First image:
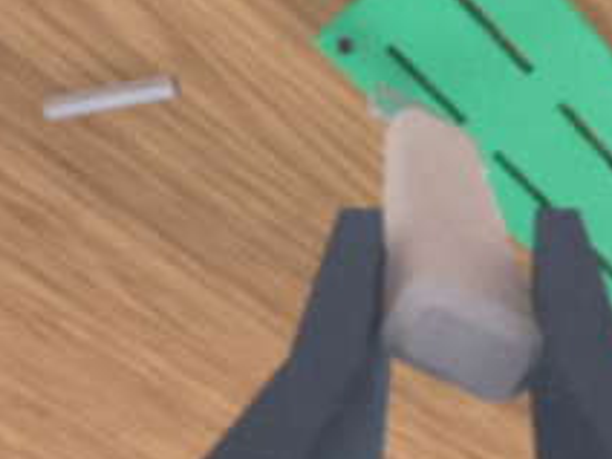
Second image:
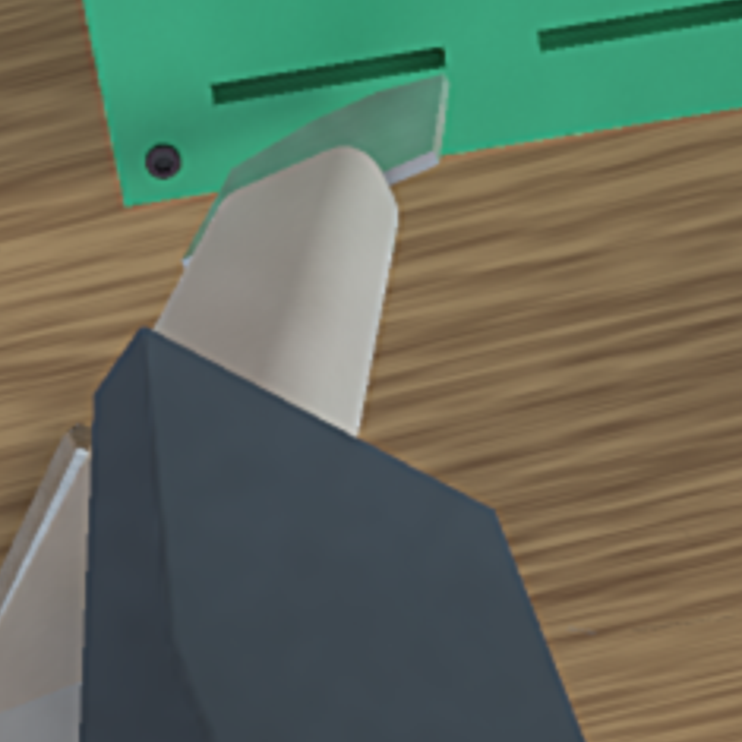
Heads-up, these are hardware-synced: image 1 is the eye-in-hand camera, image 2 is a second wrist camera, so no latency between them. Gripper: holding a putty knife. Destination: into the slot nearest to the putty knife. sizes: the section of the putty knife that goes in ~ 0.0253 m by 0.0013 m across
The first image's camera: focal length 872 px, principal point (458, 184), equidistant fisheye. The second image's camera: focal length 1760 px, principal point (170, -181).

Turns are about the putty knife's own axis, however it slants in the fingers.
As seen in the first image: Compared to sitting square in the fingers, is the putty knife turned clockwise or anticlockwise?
clockwise

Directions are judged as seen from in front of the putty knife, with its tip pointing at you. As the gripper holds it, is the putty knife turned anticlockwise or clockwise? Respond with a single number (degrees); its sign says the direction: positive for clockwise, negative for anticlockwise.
-30.0
